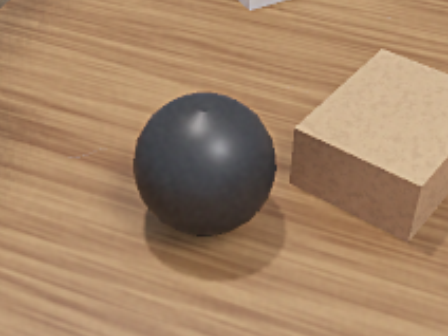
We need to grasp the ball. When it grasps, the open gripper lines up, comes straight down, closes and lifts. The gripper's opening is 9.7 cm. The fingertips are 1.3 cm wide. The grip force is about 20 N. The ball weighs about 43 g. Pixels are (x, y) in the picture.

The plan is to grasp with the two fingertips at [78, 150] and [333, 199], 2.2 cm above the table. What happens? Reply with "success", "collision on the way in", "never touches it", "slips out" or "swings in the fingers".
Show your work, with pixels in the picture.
Way in: clear.
The fingers overlap it by 3.0 cm from their tips.
Width at the pads: 5.1 cm
Once gripped, the pads press on it head-on.
Weight: about 43 g
Center of mass: [204, 164], 0.1 cm horizontally from the middle of where it's gripped
The pads can hold that.
Answer: success
